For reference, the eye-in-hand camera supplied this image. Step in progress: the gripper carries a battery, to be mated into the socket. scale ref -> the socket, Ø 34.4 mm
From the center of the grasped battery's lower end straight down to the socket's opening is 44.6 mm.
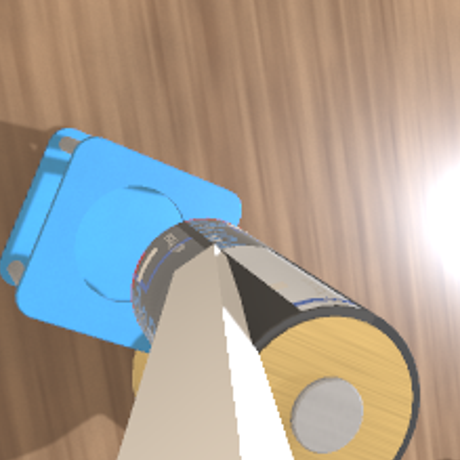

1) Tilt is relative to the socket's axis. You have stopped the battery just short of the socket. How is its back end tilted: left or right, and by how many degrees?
Left, 6°
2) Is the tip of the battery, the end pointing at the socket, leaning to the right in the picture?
Yes
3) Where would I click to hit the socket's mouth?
[132, 244]
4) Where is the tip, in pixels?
[200, 287]
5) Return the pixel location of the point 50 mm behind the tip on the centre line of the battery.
[293, 381]
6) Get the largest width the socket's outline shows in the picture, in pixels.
120 px
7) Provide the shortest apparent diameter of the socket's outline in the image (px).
109 px
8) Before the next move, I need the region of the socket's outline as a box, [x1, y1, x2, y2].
[74, 185, 187, 302]
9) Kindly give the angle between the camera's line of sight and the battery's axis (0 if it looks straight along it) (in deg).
25 degrees
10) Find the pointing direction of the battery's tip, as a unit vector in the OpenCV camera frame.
[-0.25, -0.10, 0.96]
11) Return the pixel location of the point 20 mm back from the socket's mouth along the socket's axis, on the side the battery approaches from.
[156, 261]
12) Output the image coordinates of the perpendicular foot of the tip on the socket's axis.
[193, 288]
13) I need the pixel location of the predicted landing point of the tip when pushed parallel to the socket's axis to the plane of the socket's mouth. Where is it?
[137, 243]
